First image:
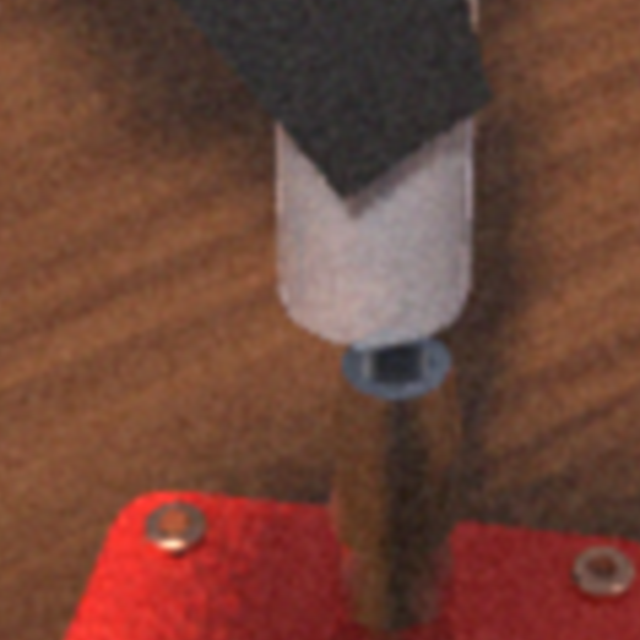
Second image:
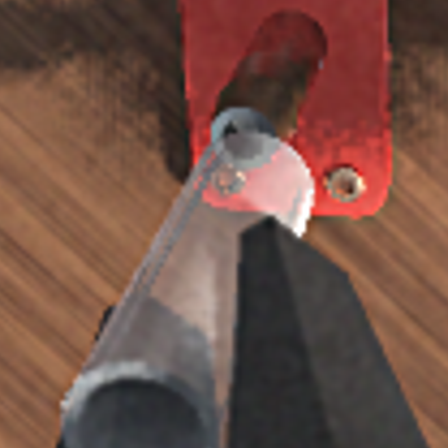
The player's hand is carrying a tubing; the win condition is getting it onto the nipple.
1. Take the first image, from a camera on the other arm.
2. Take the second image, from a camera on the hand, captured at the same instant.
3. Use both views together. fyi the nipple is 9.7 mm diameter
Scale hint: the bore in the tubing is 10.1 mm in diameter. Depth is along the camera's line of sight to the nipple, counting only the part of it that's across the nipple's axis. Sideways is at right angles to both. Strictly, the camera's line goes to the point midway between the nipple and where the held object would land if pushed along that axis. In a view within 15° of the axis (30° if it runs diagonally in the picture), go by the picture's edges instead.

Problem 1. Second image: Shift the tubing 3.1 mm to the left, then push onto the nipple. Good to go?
Yes. It's already straight, so go ahead.
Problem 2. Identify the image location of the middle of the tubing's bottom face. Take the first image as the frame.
[374, 288]
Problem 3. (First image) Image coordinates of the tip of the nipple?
[396, 362]
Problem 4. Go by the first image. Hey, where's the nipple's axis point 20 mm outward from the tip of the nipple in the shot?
[398, 125]
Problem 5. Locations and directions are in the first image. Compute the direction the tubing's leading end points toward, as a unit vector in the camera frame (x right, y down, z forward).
[-0.09, 0.84, 0.53]
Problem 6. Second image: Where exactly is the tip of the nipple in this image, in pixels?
[243, 139]
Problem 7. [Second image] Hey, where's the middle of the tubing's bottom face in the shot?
[254, 185]
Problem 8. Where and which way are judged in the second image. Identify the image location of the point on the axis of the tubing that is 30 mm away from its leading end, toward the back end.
[175, 360]
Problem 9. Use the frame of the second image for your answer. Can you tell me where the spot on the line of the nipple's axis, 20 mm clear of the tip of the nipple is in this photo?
[197, 230]
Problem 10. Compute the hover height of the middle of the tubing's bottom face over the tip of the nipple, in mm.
8.8 mm
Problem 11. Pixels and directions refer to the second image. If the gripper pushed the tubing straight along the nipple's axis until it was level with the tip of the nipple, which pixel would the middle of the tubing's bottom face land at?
[270, 148]
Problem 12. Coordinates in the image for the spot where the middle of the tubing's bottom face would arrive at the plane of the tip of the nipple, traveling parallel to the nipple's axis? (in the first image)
[374, 389]
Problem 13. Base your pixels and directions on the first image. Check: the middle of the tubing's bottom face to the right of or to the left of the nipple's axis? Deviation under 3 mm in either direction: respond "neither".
neither
